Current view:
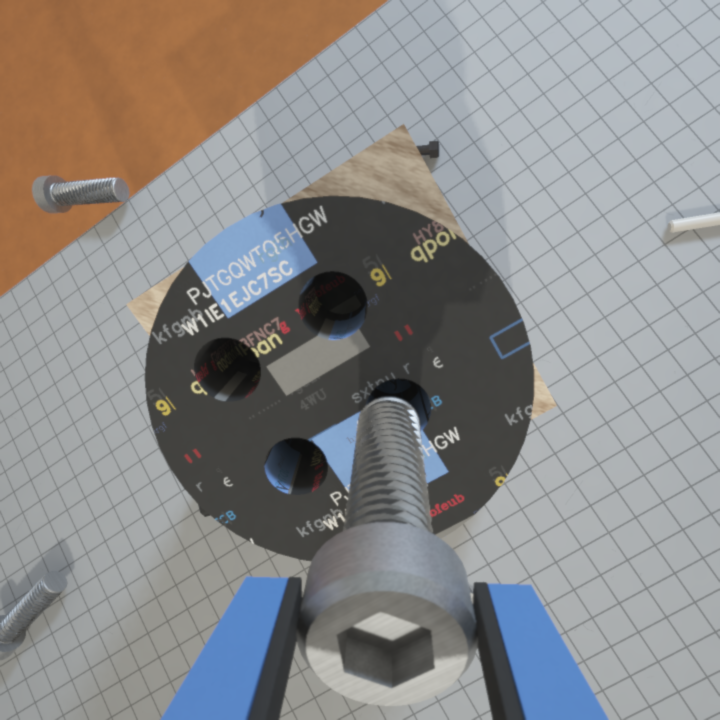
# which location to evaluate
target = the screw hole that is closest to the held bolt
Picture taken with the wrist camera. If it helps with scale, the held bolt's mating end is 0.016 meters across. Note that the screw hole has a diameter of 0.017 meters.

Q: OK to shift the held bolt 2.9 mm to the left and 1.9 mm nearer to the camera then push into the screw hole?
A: No. That move goes the wrong way. Swing the held bolt's tail end 3° to the right and 6° nearer to the camera, pivoting on its tip. Move the held bolt 2.9 mm to the right and 1.9 mm nearer to the camera. Then slide it straight in.
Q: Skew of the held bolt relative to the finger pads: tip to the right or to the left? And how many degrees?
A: 0°
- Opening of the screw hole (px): (398, 409)
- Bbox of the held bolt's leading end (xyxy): [360, 397, 417, 448]
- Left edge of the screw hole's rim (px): (365, 413)
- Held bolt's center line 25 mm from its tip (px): (388, 485)
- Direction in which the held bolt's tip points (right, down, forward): [0.04, -0.35, 0.94]
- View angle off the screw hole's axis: 22°
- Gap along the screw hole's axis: 3.7 mm
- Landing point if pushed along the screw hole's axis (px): (388, 417)
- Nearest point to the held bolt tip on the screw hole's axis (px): (399, 415)
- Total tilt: 6°
